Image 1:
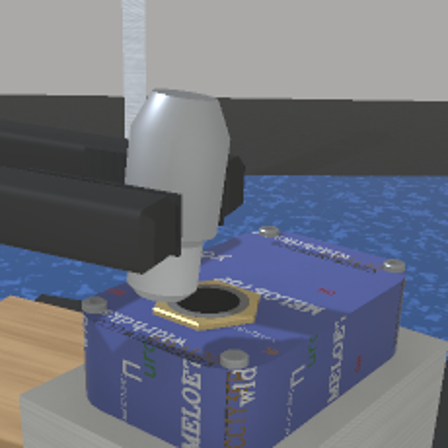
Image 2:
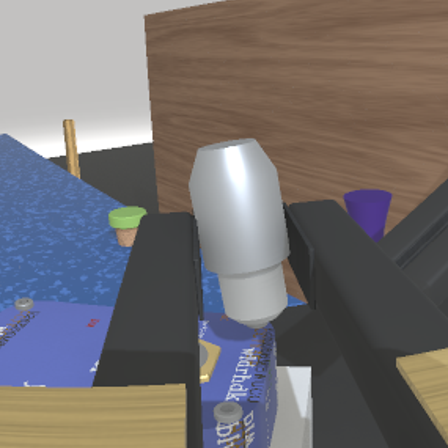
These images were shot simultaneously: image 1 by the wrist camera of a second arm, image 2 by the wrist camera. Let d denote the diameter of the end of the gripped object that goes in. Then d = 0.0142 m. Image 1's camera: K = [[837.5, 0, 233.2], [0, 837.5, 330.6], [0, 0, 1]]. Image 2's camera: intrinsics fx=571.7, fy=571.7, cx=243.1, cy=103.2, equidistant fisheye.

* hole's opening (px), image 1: (207, 300)
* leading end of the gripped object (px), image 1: (160, 293)
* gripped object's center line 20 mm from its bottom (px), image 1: (172, 197)
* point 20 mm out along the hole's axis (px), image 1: (209, 216)
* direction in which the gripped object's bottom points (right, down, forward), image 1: [-0.15, 0.92, 0.37]
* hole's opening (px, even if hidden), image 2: (166, 357)
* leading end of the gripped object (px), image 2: (258, 315)
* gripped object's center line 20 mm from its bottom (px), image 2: (242, 232)
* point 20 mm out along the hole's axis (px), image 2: (157, 280)
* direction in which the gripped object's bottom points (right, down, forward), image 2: [0.17, 0.98, 0.04]
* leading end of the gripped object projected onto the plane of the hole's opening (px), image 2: (260, 351)
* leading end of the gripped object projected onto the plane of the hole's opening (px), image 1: (161, 336)
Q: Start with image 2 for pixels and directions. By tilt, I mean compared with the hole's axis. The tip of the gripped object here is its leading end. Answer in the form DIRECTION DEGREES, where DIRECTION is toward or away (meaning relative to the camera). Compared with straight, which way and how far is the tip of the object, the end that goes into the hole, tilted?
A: toward 4
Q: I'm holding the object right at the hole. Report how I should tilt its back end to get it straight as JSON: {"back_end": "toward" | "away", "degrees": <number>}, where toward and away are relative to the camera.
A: {"back_end": "toward", "degrees": 4}
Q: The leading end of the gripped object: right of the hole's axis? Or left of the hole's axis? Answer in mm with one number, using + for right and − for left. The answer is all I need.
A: 22
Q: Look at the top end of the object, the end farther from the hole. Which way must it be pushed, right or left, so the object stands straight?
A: Right
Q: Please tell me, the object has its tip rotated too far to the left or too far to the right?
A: Too far to the right.
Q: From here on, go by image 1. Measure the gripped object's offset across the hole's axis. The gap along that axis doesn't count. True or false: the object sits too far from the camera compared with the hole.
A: False
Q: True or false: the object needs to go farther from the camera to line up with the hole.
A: True
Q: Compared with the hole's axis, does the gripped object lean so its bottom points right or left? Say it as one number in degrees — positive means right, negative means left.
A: -7
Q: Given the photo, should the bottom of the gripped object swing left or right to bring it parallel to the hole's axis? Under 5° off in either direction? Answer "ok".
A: right
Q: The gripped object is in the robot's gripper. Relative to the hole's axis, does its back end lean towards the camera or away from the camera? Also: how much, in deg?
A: 4° away
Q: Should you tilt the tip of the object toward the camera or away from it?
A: away
